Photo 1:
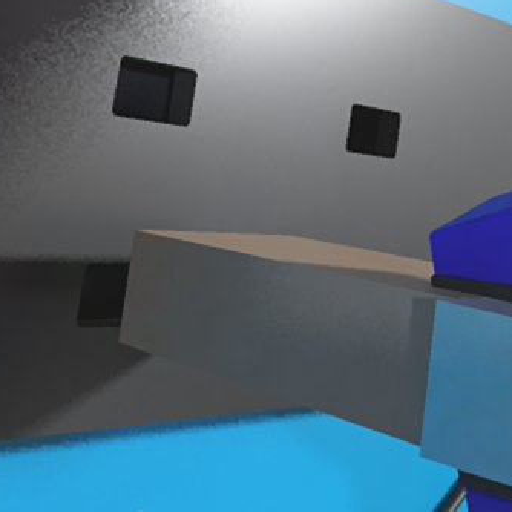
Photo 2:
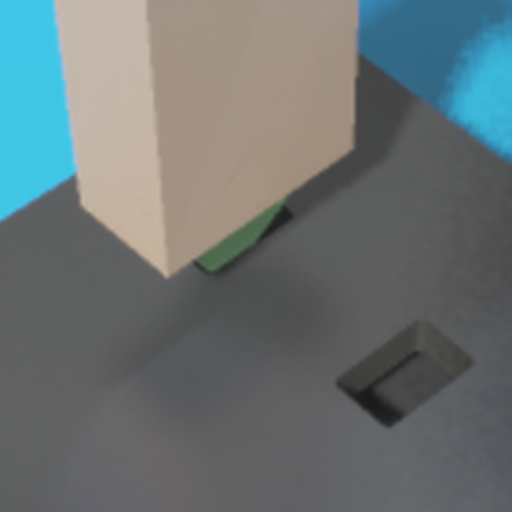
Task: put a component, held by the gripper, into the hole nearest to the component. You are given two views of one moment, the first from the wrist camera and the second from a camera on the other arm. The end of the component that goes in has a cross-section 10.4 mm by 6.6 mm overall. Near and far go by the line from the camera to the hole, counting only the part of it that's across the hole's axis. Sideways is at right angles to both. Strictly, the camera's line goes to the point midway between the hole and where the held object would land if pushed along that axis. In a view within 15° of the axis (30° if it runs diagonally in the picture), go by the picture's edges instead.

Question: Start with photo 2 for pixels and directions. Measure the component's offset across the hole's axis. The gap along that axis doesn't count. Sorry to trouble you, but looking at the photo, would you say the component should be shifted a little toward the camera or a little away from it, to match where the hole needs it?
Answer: away

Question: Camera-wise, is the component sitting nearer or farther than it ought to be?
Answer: nearer

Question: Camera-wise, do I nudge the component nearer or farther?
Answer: farther

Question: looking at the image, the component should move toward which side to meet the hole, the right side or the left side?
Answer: the right side
